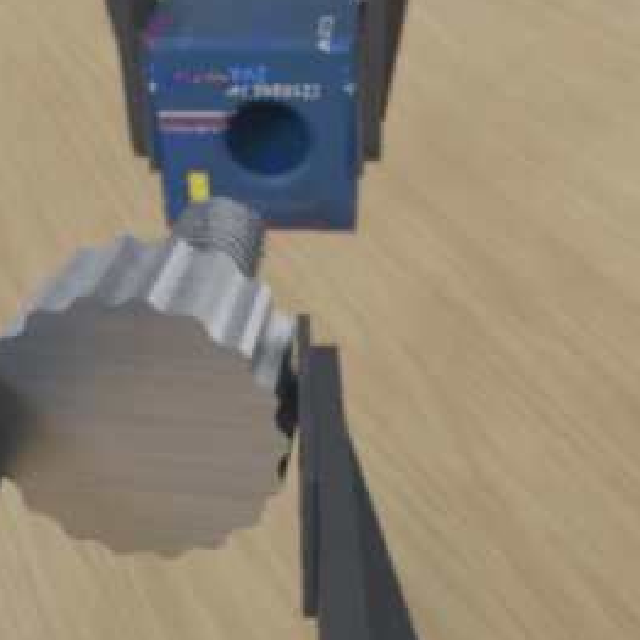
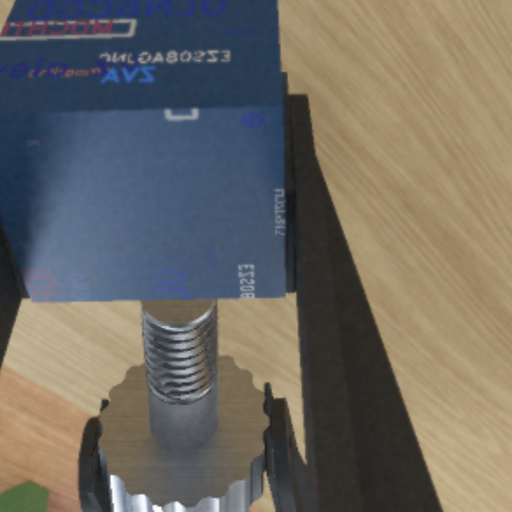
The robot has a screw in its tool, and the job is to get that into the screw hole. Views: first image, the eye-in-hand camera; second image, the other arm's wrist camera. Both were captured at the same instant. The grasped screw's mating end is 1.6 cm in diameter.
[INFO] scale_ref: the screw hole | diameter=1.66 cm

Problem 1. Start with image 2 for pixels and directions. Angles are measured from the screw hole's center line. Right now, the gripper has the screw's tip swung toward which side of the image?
Right
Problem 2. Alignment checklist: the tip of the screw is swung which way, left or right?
right
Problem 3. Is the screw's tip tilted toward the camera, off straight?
No.
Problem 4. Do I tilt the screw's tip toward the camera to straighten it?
Yes.
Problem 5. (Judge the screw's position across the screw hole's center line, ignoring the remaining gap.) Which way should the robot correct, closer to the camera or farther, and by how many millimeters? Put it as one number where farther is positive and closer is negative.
-1.4 mm
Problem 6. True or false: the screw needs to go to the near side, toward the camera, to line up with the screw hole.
True
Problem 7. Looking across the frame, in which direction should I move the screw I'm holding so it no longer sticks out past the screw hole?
To the right.
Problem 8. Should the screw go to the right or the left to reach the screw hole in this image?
The right
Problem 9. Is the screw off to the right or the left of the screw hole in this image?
The left
